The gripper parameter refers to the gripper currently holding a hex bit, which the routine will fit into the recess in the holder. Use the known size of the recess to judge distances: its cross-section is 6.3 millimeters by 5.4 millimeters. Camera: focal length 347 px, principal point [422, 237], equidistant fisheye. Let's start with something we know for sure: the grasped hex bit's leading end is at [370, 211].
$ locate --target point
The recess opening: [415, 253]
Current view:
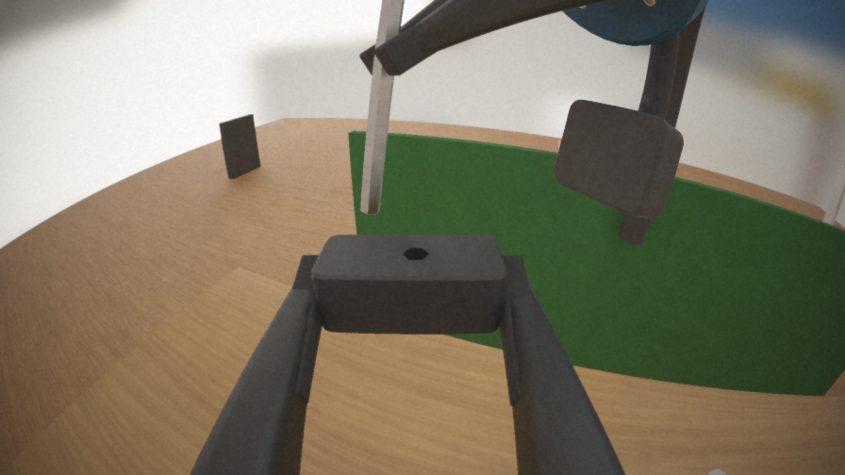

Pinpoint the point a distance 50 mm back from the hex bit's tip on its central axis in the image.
[388, 33]
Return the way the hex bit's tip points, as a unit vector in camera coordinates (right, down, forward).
[-0.14, 0.86, 0.49]
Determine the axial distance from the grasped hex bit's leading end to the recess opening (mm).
0.5 mm
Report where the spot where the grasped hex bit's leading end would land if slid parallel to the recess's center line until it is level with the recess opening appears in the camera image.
[370, 212]
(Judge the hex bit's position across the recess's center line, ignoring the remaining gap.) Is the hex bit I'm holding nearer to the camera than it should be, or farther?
It's farther than it should be.
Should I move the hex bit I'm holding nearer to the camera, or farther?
I should move it nearer.
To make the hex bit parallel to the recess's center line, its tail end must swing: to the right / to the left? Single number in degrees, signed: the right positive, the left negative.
-8
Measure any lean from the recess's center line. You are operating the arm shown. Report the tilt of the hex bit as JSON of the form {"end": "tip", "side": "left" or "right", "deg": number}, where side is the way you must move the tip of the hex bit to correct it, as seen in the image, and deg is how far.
{"end": "tip", "side": "right", "deg": 8}
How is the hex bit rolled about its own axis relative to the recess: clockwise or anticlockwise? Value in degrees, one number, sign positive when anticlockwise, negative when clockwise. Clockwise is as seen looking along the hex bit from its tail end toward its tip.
24
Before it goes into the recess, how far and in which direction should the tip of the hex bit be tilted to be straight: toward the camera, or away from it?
3° toward the camera
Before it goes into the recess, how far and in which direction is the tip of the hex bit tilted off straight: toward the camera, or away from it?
3° away from the camera
